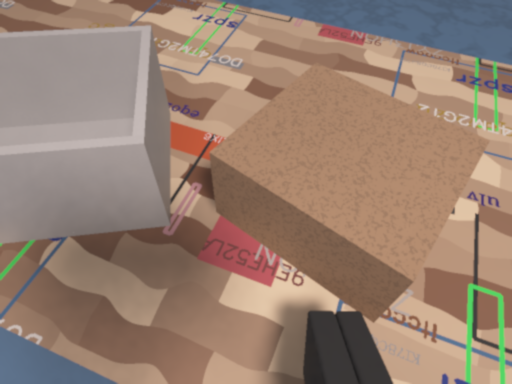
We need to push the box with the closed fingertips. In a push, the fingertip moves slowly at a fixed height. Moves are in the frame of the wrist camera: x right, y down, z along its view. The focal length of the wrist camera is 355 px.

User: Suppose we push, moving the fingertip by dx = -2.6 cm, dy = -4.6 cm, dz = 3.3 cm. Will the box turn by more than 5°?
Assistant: Yes.
